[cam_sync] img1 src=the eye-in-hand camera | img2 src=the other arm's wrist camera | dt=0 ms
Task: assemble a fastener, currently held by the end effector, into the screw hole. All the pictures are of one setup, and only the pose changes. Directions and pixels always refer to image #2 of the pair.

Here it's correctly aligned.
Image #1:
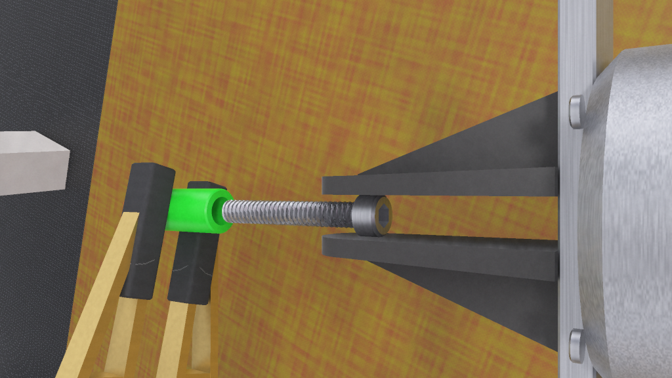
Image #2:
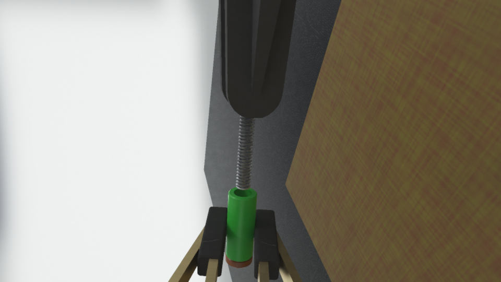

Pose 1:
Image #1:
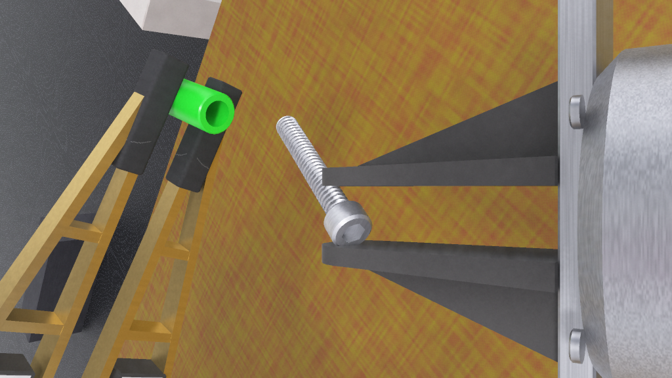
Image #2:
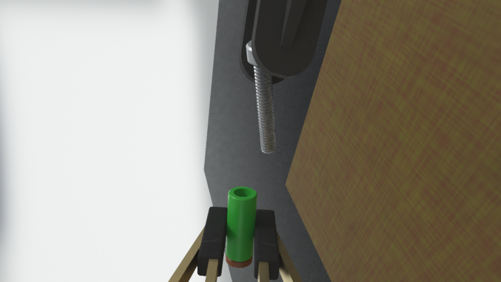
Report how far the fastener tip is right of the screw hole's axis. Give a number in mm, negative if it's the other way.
8.9
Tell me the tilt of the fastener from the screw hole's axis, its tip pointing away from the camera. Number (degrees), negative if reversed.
22
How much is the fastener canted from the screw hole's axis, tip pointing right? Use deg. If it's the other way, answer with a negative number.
7
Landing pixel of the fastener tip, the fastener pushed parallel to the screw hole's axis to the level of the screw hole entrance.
(265, 188)
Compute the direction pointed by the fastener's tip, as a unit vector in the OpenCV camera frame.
[0.09, 0.76, 0.65]

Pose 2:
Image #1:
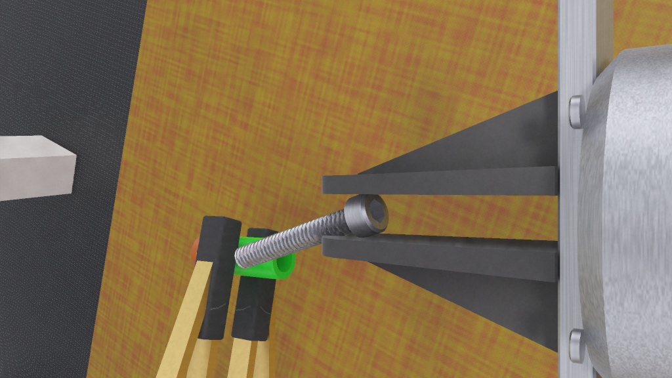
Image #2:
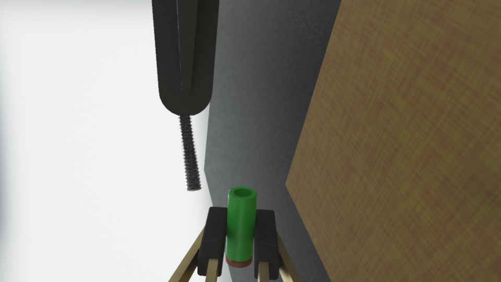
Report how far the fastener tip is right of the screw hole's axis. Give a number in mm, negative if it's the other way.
-19.0
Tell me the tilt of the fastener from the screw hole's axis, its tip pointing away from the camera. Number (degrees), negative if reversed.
-16
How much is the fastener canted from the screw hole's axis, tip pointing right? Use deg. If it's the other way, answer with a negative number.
9
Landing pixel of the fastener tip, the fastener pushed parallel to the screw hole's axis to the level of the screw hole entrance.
(194, 192)
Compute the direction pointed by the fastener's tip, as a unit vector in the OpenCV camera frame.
[0.12, 0.99, 0.06]
